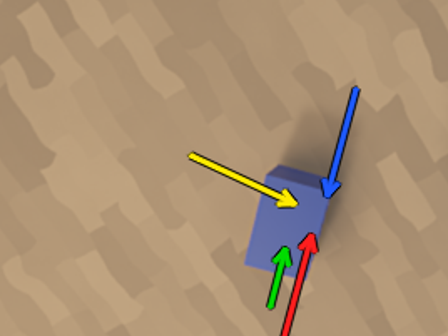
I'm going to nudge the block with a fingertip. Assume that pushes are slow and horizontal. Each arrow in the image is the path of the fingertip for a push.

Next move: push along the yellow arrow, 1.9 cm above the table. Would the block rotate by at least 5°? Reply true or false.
true
